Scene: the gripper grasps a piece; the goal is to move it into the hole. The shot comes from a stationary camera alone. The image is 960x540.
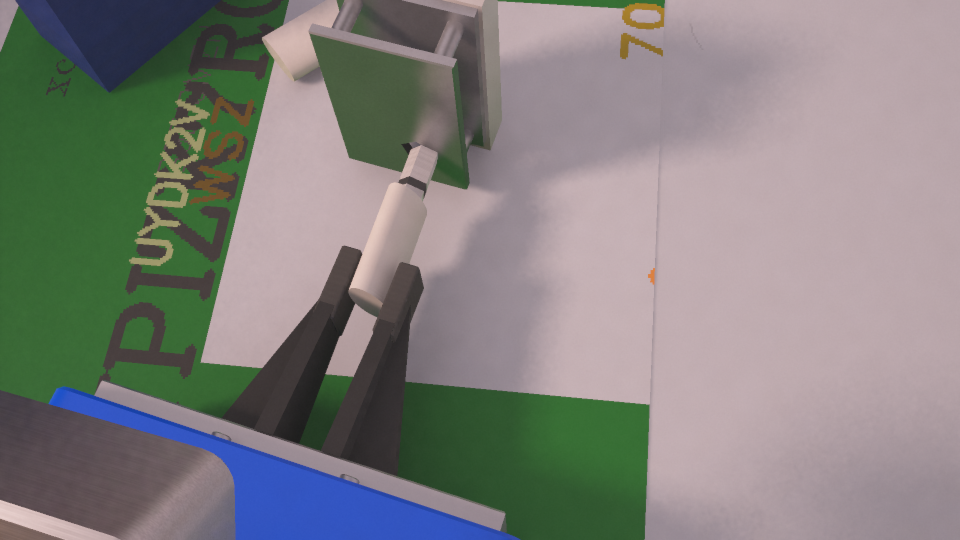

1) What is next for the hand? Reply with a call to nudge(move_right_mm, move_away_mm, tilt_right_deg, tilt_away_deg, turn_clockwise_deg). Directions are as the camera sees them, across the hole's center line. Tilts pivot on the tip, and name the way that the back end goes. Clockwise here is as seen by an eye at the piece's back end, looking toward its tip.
nudge(-2.4, 1.6, -2, -1, 11)
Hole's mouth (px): x=417, y=151
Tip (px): x=425, y=153
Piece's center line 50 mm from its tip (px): x=369, y=303
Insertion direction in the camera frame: [0.32, -0.87, 0.38]
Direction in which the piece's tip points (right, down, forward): [0.29, -0.88, 0.36]

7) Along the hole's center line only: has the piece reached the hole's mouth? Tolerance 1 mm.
Yes
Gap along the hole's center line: 0.3 mm
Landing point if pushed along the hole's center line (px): x=426, y=152
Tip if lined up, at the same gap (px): x=417, y=152
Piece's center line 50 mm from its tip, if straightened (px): x=365, y=300
